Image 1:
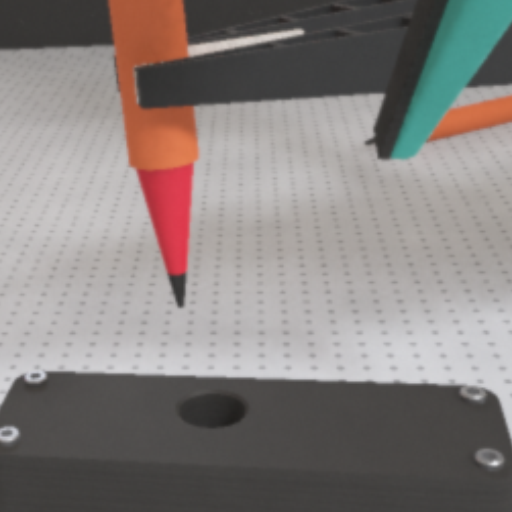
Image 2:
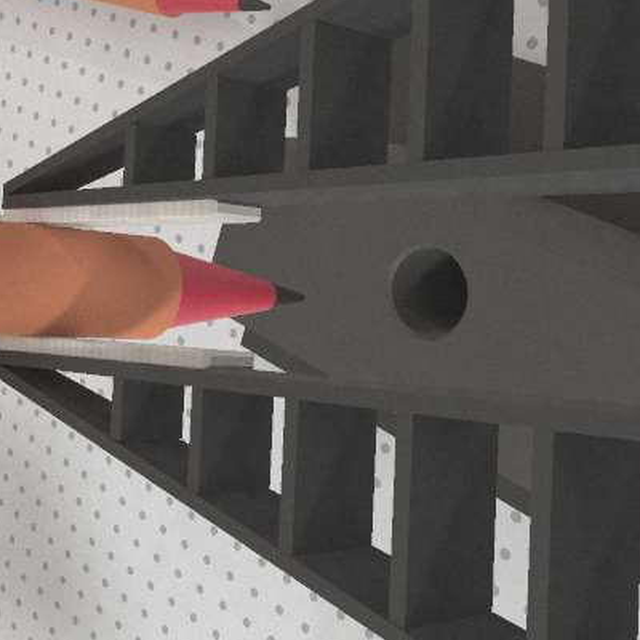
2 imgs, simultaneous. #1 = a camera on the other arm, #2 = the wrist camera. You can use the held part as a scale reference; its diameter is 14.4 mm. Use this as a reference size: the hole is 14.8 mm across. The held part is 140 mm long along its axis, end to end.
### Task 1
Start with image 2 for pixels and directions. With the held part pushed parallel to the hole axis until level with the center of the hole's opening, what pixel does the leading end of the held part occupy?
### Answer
(397, 291)
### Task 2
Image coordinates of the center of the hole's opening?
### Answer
(426, 292)
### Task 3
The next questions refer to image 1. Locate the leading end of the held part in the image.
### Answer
(180, 306)
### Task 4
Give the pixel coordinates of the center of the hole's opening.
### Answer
(212, 408)
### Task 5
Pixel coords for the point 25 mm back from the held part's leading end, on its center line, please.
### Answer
(167, 192)
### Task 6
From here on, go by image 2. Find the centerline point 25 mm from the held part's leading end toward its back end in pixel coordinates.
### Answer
(182, 290)
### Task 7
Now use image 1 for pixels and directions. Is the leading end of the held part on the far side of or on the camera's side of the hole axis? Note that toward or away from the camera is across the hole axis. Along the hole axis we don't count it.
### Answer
camera's side
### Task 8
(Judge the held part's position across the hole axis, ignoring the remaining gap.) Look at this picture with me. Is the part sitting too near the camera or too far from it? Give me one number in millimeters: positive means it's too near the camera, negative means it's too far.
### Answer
+1.5 mm
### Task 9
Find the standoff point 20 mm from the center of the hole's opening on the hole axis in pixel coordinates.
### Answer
(208, 325)
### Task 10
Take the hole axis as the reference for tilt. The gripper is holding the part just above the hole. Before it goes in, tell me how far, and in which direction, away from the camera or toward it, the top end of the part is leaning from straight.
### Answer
4 degrees, away from the camera
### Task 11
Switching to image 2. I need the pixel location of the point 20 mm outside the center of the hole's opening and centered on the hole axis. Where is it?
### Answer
(352, 296)
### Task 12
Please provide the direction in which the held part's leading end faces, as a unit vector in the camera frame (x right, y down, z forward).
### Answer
[0.76, 0.07, 0.65]
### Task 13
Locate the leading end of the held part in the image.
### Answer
(301, 298)
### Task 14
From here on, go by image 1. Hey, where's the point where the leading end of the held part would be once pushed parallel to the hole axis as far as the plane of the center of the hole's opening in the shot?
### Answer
(186, 412)
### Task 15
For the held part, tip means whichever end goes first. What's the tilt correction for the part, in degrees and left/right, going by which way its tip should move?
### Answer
4° left
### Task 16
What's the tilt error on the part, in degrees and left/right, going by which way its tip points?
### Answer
4° right
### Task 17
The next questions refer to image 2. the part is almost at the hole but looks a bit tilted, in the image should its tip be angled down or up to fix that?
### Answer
its tip should be angled up.
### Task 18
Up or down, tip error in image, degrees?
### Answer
Down 5°
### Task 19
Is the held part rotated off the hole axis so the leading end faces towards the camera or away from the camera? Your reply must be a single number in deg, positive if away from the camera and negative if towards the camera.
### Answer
-2
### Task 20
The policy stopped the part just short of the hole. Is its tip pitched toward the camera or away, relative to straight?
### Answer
Its tip is pitched toward the camera.
